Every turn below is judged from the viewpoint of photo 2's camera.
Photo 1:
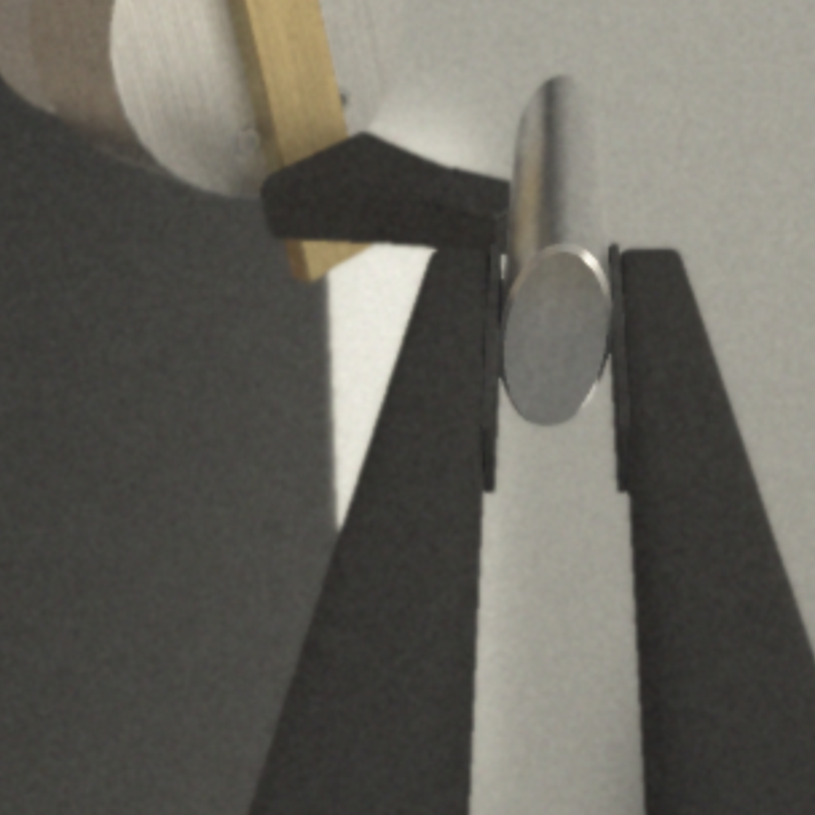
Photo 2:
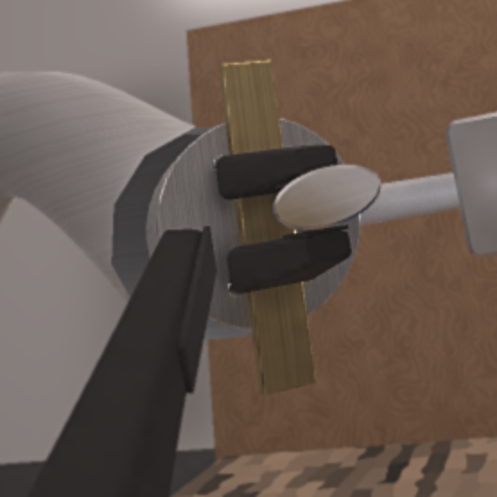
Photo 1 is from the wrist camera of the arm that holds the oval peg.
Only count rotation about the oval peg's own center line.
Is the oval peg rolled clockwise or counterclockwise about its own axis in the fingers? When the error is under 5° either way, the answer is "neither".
Counterclockwise
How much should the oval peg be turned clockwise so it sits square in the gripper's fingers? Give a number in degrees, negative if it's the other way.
+7
